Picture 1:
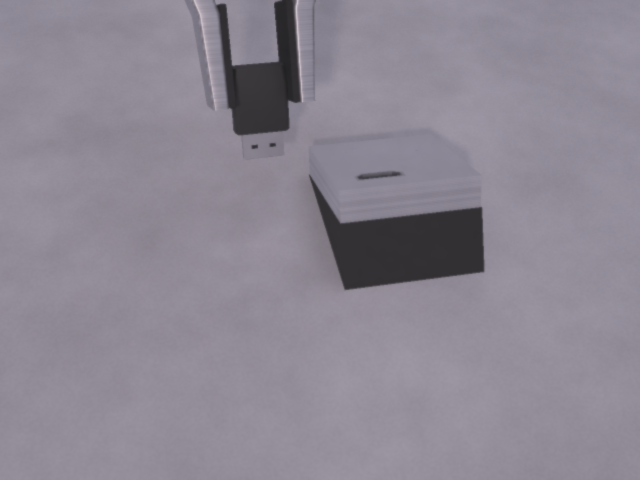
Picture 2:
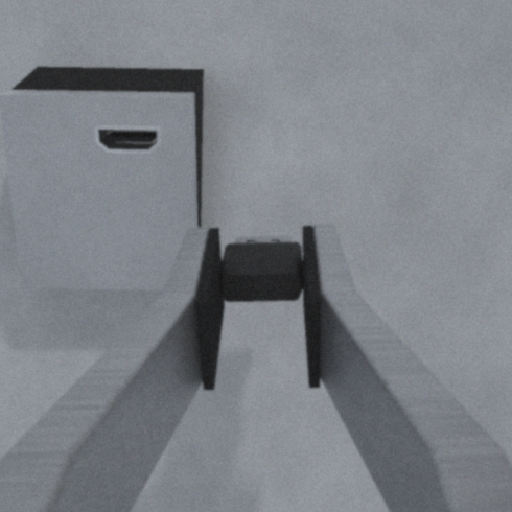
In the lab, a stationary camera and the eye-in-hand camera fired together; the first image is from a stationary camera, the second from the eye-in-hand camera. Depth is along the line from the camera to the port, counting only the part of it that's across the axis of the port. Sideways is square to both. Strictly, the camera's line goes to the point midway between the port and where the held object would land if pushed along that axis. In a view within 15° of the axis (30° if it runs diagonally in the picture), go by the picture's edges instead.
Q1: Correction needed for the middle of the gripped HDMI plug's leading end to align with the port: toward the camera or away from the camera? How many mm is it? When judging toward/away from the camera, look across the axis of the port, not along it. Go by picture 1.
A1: 19.3 mm toward
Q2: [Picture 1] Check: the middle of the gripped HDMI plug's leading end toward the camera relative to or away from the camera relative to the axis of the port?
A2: away
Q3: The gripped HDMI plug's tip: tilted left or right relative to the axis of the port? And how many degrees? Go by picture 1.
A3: 0°
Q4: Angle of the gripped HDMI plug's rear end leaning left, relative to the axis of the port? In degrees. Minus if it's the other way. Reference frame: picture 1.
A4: 0
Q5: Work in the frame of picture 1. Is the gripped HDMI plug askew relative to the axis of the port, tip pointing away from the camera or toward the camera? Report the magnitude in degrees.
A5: 1° away
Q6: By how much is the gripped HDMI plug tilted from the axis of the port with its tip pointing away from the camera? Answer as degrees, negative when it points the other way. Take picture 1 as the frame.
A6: 1
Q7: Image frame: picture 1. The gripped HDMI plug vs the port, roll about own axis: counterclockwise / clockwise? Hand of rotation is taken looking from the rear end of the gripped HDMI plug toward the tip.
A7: counterclockwise
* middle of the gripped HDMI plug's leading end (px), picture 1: [263, 156]
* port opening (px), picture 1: [379, 175]
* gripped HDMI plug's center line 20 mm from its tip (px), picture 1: [259, 98]
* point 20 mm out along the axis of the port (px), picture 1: [378, 114]
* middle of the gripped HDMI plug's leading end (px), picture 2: [263, 244]
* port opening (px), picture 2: [128, 139]
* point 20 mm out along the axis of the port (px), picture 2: [110, 154]
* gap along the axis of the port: 2.4 mm
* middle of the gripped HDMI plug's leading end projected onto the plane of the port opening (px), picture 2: [264, 241]
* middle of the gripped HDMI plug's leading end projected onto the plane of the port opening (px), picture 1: [263, 162]
